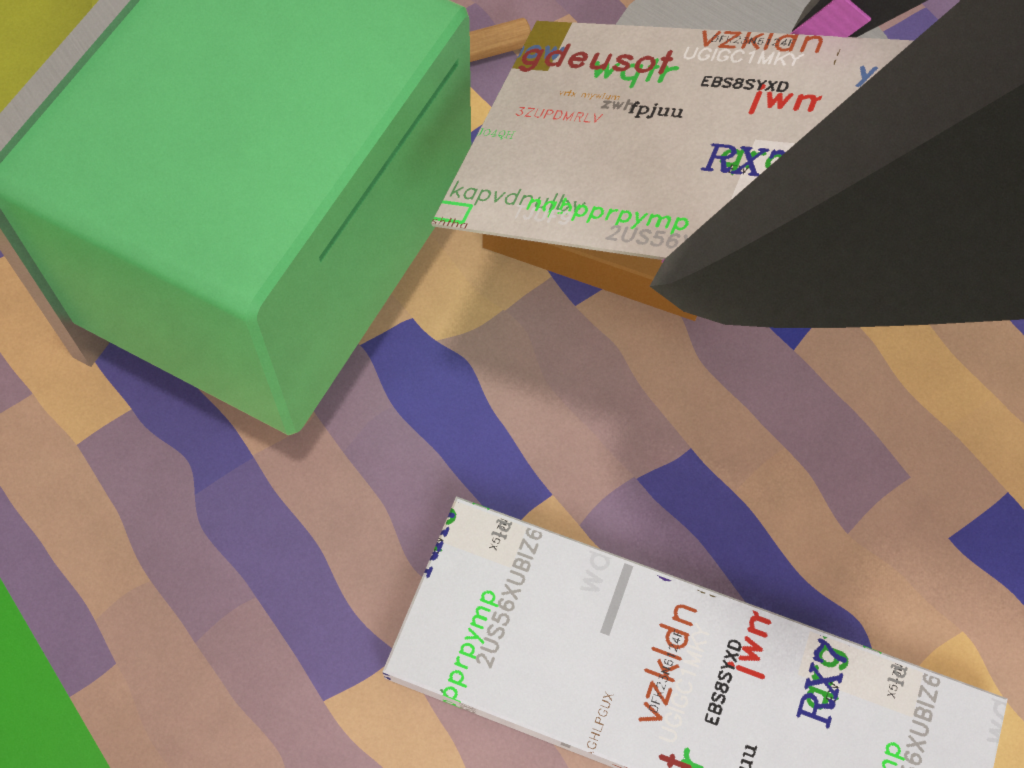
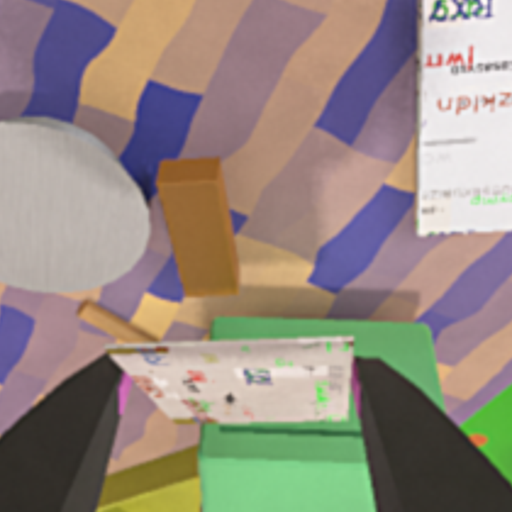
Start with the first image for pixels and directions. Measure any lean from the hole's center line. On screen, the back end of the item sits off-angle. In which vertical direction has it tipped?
Up
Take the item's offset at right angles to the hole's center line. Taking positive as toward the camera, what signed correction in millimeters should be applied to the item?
+3 mm
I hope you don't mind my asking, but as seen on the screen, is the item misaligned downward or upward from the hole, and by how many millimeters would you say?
Upward, 15 mm
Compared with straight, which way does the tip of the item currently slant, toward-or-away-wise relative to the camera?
Away from the camera
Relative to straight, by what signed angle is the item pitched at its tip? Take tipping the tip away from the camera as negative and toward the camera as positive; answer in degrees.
-16°
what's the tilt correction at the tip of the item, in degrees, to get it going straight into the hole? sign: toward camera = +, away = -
+16°
